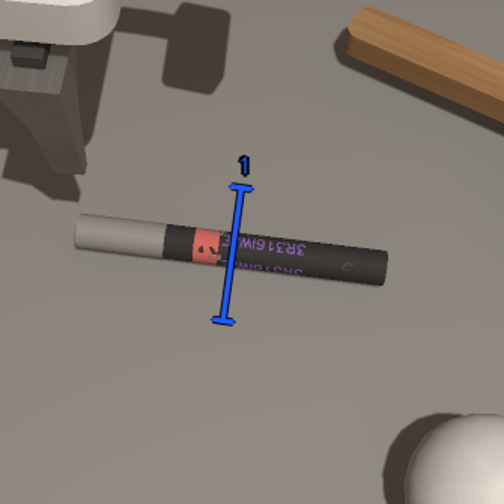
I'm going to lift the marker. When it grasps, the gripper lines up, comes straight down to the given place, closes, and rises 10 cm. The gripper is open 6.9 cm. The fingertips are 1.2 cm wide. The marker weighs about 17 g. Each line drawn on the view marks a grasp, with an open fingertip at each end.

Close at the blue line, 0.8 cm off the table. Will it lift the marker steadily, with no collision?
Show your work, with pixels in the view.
Open fingertips: (222, 320) and (241, 187)
Way in: clear.
The fingers overlap it by 0.9 cm from their tips.
Width at the pads: 1.5 cm
Once gripped, the pads press on it head-on.
Weight: about 17 g
Center of mass: (229, 249), 0.2 cm horizontally from the middle of where it's gripped
The pads can hold that.
Answer: Yes.
